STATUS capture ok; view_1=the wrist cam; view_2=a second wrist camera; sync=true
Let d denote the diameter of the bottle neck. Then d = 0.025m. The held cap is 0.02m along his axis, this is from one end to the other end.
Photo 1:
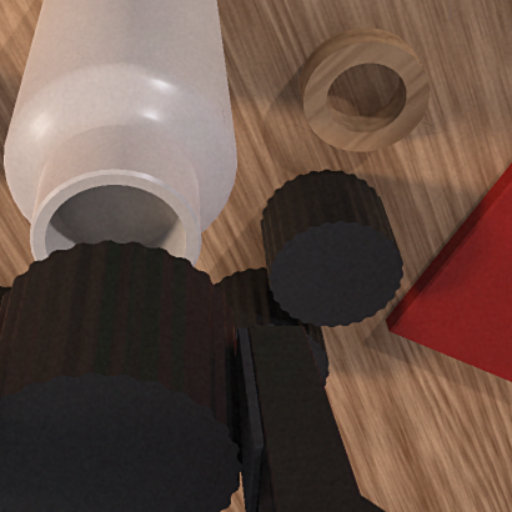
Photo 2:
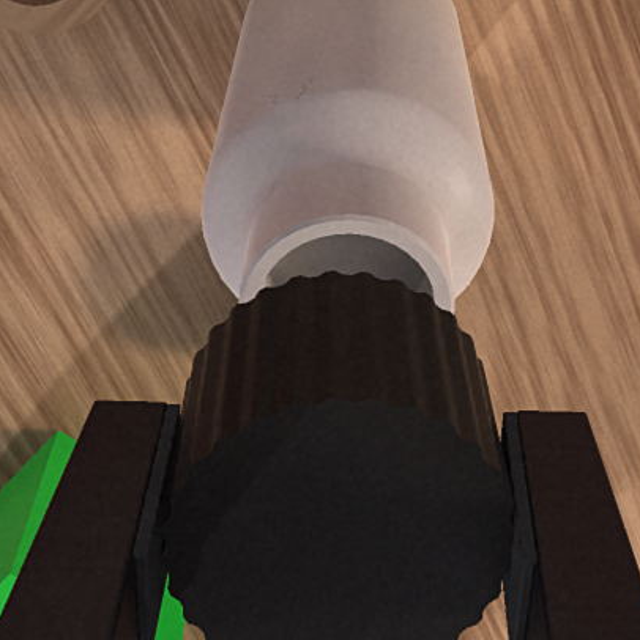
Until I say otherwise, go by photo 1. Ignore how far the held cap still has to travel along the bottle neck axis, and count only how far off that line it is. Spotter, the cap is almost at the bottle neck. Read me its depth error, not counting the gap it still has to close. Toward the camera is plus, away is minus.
-1 mm

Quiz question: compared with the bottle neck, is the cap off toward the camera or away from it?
Away from it

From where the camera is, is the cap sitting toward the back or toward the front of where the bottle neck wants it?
back

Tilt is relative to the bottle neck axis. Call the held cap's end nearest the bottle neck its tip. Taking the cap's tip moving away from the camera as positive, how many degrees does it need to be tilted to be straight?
3°

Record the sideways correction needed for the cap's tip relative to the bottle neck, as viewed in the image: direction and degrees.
Left, 2°

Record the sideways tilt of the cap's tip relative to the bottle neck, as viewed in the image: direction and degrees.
Right, 2°

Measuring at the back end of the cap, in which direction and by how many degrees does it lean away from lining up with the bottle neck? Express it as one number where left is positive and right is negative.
+2°

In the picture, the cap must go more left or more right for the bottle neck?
More left

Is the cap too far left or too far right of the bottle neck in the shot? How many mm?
Right, 1 mm
